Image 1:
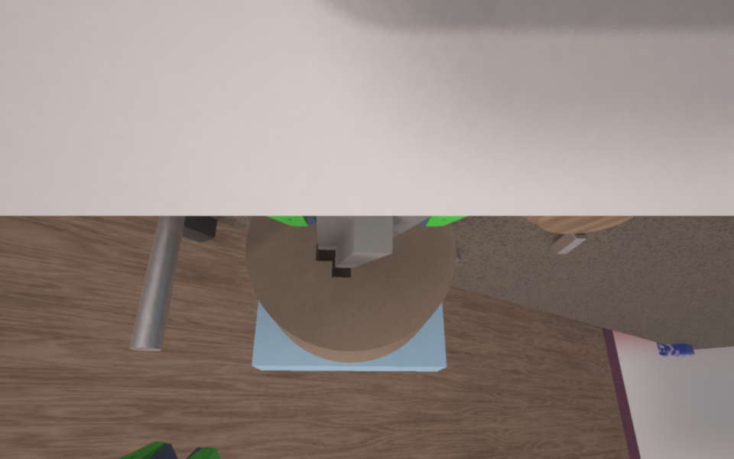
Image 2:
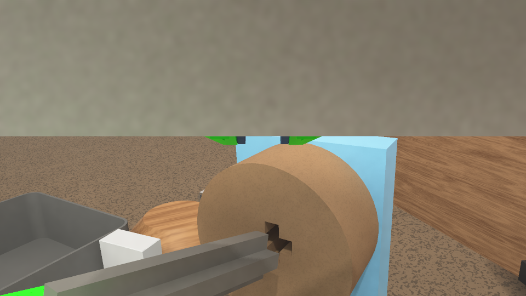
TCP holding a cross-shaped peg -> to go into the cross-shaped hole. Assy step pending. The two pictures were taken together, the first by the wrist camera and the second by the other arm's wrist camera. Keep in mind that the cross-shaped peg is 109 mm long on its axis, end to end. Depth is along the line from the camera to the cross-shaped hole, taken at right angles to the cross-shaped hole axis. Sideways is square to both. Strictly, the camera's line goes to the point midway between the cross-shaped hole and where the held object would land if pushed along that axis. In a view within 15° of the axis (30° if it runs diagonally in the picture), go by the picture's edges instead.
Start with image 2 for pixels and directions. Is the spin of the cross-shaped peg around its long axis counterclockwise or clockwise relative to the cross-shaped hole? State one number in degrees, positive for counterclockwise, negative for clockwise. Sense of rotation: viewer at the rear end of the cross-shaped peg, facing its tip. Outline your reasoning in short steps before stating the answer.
Across its tip, its midline runs from (257, 275) to (262, 232)
Matched to the cross-shaped hole, that would run from (257, 275) to (262, 232)
So it's rolled about 0°
=> 0
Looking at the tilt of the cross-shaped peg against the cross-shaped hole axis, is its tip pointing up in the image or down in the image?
down
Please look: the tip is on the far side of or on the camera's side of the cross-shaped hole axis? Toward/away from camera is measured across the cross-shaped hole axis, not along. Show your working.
Image 2: tip at (259, 254), cross-shaped hole at (272, 243)
Image 1: tip at (344, 241), cross-shaped hole at (341, 252)
Let g be the gap along the axis, d the offset away from image 2's camera, and s the offset downward in image 2
s ≈ -0.1 mm
In image 2 it looks 8.9 mm out along the axis: 0.68 g + 0.74 d = 8.9
In image 1 it looks 1.5 mm across the axis (right is positive): 0.71 d - 0.7 s = 1.5
Solving: g = 10.9 mm, d = 2.0 mm
=> far side
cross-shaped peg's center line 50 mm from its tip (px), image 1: (352, 228)
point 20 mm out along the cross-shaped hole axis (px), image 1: (341, 236)
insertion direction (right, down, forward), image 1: [-0.04, 0.39, 0.92]
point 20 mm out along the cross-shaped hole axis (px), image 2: (252, 261)
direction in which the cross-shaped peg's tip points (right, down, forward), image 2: [0.58, 0.04, 0.82]
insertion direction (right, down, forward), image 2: [0.52, -0.25, 0.81]
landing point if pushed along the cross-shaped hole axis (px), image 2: (270, 244)
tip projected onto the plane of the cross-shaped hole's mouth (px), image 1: (344, 249)
